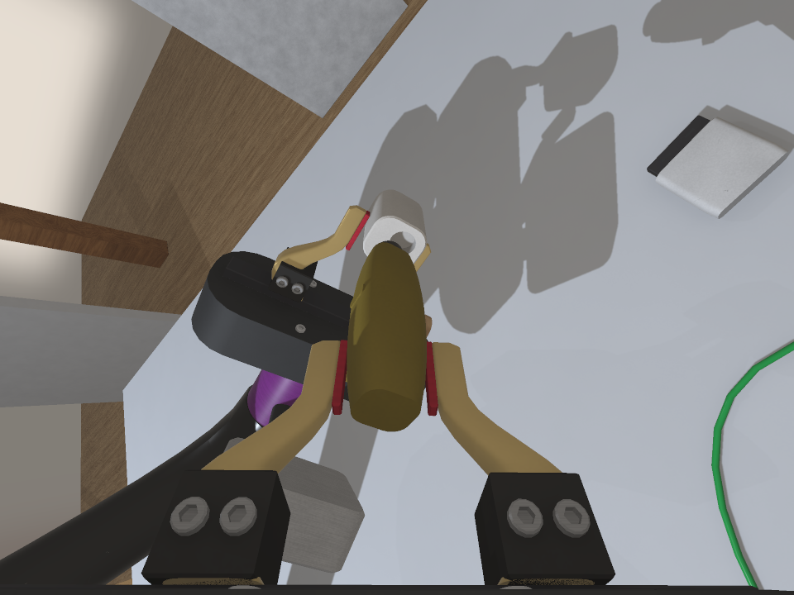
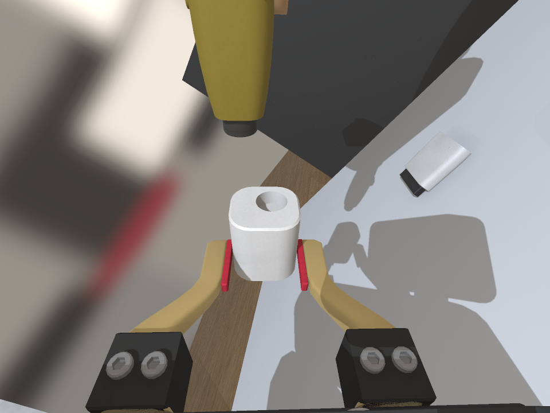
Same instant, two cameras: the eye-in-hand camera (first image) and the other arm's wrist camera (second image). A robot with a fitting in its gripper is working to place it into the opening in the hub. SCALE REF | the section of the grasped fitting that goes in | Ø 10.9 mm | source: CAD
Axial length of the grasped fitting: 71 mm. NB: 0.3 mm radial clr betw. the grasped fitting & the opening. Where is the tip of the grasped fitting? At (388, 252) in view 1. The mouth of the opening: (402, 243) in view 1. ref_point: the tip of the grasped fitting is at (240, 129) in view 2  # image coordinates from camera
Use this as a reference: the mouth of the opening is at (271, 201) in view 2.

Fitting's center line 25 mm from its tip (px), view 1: (387, 293)
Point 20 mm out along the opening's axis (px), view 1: (403, 268)
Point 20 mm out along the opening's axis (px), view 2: (272, 152)
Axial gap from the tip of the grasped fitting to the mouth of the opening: 25.0 mm
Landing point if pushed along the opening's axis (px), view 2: (244, 191)
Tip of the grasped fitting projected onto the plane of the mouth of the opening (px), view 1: (388, 222)
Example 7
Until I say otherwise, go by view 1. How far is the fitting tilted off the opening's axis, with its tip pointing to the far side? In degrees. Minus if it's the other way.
0
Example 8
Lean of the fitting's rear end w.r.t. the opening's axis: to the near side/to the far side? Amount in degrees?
0 degrees
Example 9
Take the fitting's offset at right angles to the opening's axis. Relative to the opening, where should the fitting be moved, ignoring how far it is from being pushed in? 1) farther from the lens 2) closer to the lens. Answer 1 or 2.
1
